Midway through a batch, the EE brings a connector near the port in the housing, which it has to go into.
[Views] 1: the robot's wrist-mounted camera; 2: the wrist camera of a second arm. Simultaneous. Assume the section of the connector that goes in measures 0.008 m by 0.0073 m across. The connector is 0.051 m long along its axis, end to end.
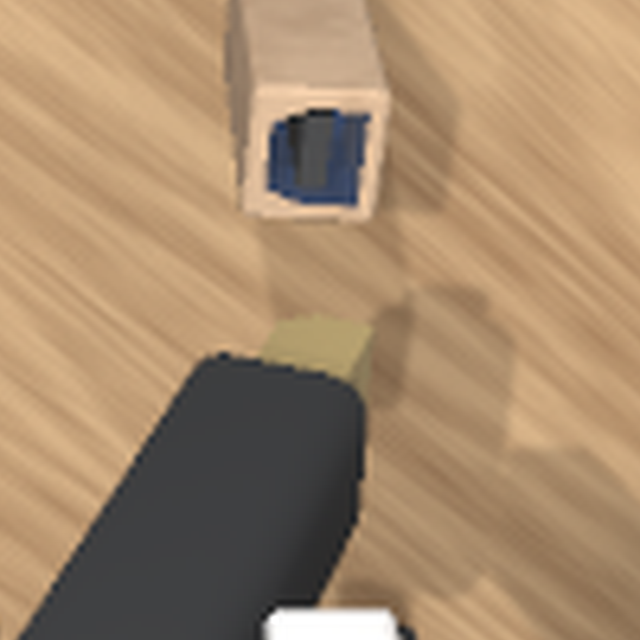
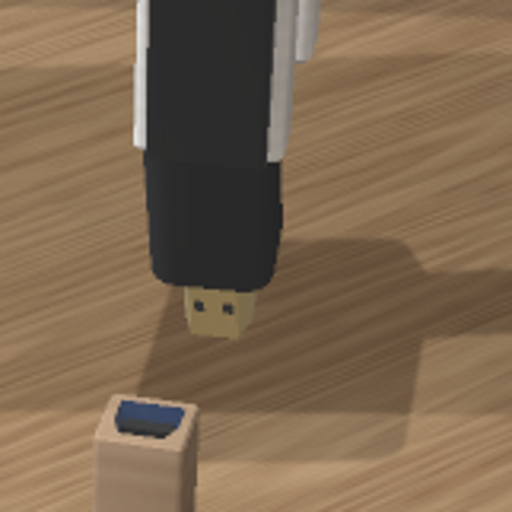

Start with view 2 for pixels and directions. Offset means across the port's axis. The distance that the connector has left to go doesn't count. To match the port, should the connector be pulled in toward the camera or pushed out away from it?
Pushed out
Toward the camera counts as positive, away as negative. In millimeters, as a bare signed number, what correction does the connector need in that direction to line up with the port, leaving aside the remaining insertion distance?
-1
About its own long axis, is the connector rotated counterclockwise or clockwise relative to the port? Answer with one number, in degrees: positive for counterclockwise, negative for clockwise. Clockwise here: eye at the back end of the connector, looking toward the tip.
3
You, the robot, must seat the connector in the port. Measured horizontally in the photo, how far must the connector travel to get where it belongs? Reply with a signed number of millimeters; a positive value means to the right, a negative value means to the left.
-8 mm
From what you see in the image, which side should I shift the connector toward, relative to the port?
The left
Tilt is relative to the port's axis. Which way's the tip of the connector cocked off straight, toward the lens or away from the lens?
Away
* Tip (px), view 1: (323, 361)
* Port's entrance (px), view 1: (315, 158)
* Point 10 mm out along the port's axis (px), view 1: (327, 220)
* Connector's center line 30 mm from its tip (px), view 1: (193, 592)
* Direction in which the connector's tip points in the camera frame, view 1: [0.36, -0.55, 0.75]
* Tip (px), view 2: (219, 313)
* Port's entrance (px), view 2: (147, 419)
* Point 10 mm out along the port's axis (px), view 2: (149, 350)
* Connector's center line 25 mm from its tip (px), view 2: (214, 172)
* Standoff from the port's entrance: 16 mm
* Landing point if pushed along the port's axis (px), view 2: (213, 428)
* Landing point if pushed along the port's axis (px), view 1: (305, 251)
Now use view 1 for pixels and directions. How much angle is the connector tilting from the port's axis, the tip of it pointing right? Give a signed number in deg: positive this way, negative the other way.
21
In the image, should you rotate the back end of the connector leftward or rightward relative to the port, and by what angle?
Rightward, 21°
